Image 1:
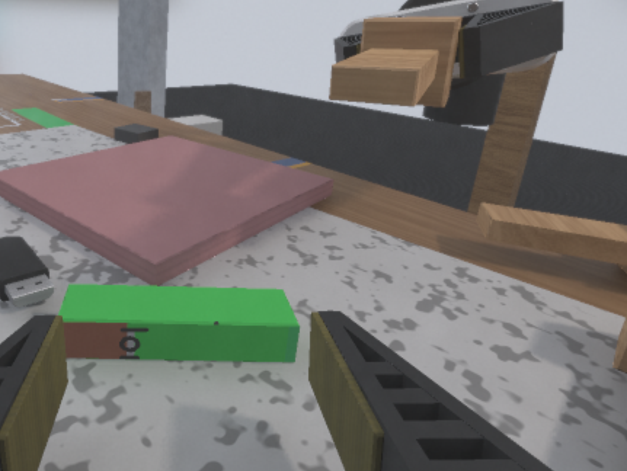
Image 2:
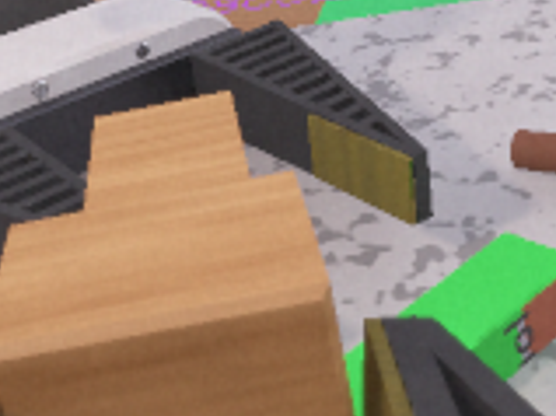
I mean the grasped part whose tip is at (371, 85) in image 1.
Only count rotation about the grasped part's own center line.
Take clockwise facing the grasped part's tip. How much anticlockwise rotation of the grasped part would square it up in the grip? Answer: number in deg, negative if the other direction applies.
10
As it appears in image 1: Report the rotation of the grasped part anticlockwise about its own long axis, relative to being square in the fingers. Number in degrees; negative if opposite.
-10
